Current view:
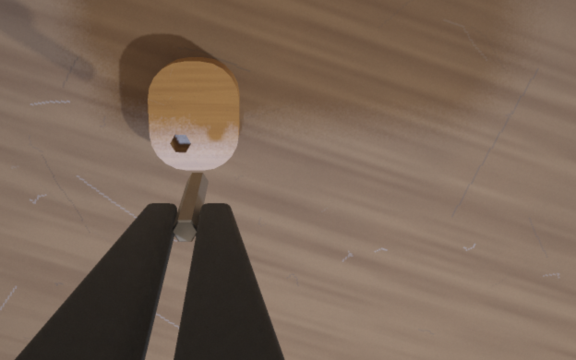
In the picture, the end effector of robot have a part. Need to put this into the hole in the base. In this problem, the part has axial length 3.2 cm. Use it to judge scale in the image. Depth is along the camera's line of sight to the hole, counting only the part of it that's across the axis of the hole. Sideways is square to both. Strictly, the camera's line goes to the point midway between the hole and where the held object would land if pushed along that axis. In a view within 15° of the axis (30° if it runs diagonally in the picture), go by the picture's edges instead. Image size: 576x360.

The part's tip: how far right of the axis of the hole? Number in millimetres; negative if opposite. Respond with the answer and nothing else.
7.8
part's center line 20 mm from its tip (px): [190, 209]
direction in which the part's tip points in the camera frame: [0.02, -0.32, 0.95]
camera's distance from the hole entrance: 17.0 cm
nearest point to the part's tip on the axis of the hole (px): [168, 170]
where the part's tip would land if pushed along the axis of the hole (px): [205, 152]
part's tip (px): [197, 181]
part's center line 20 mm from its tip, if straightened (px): [190, 209]
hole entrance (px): [180, 143]
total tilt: 0°
